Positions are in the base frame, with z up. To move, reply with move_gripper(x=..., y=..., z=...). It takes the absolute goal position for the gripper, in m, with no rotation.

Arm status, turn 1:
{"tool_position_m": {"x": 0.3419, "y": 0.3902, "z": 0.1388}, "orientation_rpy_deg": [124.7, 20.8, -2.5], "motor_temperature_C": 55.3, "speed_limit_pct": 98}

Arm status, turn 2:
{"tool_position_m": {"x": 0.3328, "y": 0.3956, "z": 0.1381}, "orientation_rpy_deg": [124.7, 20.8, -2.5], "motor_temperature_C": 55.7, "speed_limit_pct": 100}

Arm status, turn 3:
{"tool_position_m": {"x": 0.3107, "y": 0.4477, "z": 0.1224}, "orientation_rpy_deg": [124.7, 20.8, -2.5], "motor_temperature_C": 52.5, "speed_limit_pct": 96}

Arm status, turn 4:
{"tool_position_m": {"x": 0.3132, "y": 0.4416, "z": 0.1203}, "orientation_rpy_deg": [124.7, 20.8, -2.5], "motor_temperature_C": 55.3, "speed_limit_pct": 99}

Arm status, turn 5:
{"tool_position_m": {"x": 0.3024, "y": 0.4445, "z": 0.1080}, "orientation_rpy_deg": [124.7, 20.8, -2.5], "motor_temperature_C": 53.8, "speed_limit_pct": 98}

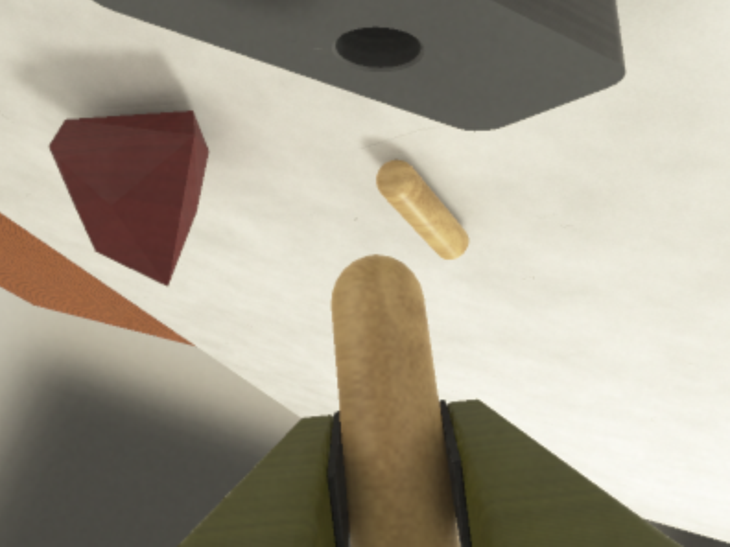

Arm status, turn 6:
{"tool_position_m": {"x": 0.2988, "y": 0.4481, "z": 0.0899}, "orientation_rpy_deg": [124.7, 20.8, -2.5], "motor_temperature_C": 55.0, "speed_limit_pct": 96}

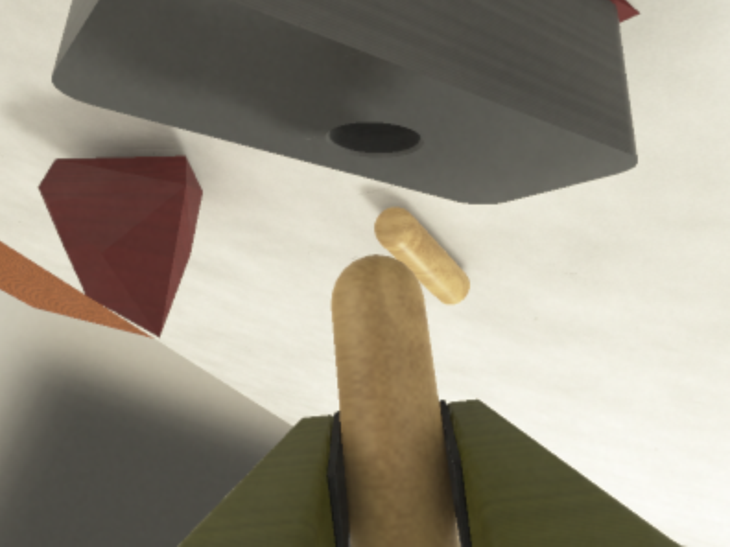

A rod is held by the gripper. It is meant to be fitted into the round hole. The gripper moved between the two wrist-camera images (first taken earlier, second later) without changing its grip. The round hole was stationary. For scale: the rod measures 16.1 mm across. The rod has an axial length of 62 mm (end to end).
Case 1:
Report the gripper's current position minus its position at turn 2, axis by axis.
{"x": -0.0340, "y": 0.0525, "z": -0.0482}
